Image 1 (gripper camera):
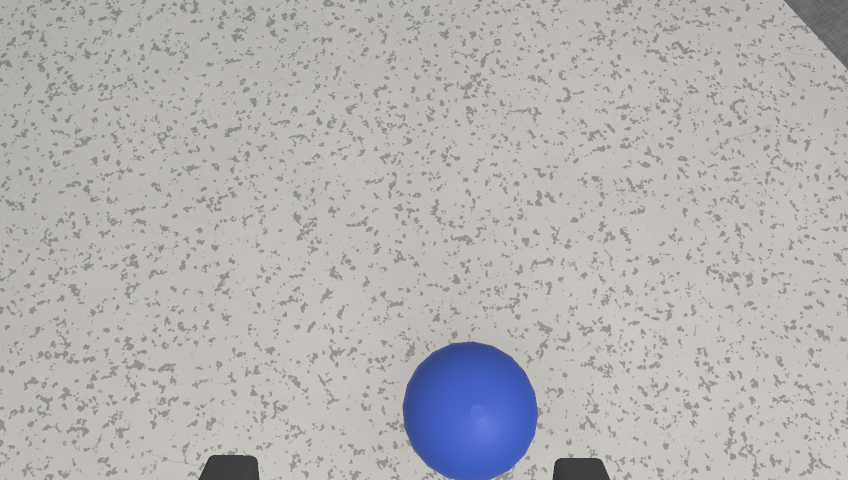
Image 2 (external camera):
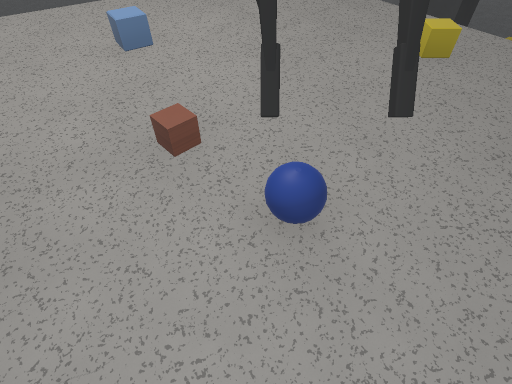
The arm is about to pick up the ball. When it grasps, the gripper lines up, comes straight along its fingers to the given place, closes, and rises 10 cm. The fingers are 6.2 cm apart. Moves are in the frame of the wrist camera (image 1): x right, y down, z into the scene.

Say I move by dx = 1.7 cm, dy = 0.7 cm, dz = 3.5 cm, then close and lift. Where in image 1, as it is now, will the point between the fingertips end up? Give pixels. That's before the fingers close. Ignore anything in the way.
(471, 447)

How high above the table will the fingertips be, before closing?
3.3 cm

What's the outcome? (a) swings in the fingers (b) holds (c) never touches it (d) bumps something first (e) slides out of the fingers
e
